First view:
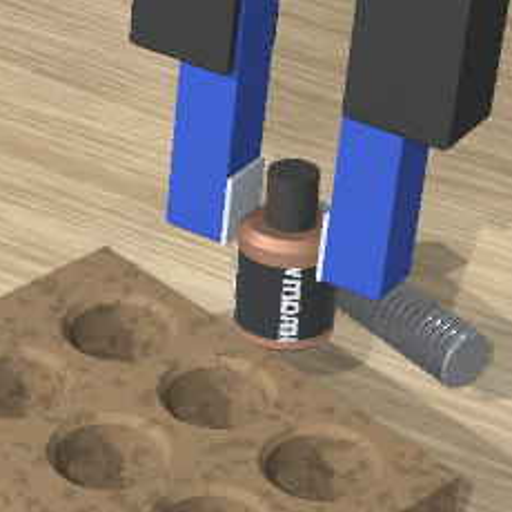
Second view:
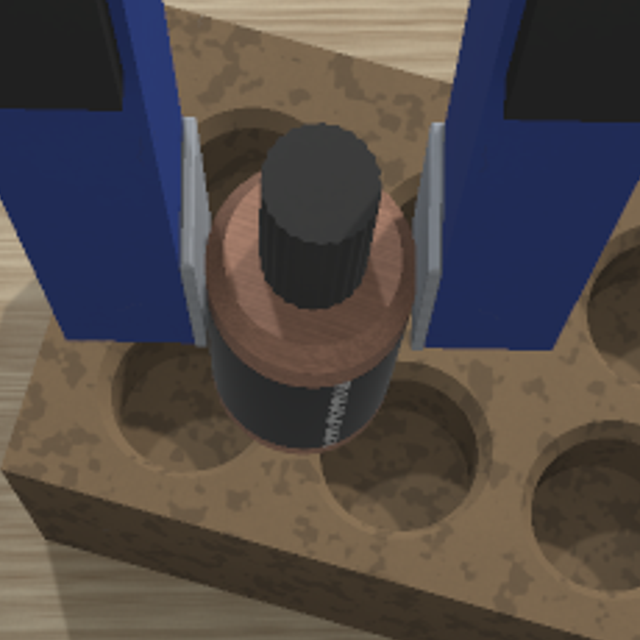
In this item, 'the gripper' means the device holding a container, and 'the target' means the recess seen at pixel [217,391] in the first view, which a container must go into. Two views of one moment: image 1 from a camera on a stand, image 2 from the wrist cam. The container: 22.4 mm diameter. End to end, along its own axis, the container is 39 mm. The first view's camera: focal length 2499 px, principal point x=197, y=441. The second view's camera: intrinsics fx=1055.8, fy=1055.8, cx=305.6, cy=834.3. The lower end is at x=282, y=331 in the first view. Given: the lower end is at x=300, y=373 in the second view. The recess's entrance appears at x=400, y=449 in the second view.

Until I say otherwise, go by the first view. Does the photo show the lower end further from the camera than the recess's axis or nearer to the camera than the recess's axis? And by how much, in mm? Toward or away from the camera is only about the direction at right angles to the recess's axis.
nearer, 6.2 mm

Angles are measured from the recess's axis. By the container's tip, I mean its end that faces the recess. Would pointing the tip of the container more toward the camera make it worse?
Yes

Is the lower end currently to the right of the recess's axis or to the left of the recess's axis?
right
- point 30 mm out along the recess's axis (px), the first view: x=223, y=282
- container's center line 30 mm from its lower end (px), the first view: x=291, y=208
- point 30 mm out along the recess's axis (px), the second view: x=424, y=335
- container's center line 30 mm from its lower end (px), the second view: x=315, y=240
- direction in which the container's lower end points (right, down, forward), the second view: [-0.05, 0.01, 1.00]
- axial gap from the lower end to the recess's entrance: 22.5 mm
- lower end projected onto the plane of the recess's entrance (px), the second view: x=300, y=453
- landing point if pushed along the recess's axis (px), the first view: x=276, y=412
